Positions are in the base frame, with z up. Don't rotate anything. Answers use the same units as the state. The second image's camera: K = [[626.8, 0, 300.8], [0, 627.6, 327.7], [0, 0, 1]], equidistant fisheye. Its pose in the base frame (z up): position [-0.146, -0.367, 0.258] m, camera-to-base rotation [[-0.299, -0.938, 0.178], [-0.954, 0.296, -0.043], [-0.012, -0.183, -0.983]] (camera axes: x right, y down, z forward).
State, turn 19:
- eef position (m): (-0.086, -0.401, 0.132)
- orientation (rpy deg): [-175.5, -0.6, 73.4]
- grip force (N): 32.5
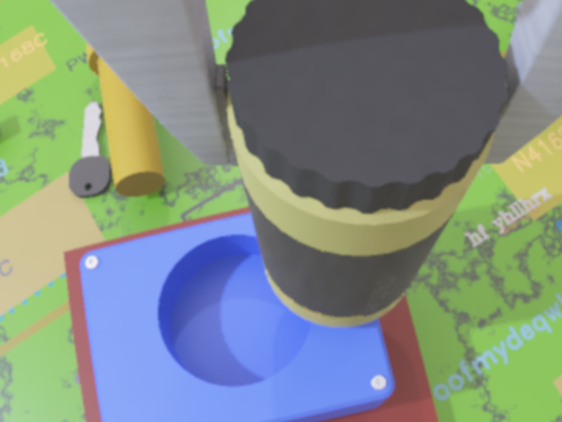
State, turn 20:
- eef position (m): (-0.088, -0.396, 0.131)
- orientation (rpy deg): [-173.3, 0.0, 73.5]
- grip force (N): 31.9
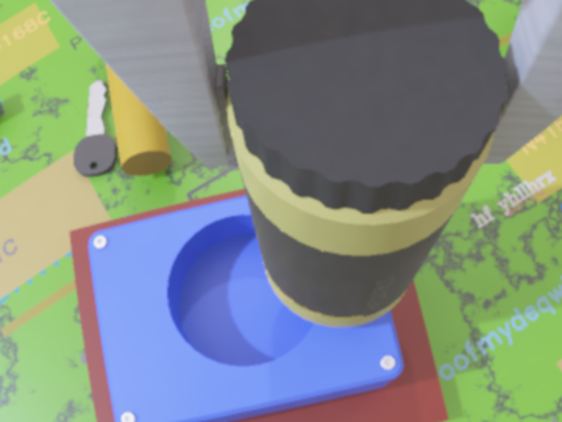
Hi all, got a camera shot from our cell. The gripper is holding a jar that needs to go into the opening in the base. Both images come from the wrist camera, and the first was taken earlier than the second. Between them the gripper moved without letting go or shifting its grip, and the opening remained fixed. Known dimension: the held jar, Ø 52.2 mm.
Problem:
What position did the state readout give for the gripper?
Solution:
(-0.088, -0.396, 0.131)

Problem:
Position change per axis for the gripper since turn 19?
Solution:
(-0.002, 0.005, -0.001)

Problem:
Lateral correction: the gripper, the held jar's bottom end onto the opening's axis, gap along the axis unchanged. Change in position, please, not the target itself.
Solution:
(0.000, 0.035, 0.000)

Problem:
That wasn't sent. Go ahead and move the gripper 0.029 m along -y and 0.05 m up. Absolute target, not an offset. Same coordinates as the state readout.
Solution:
(-0.088, -0.425, 0.181)
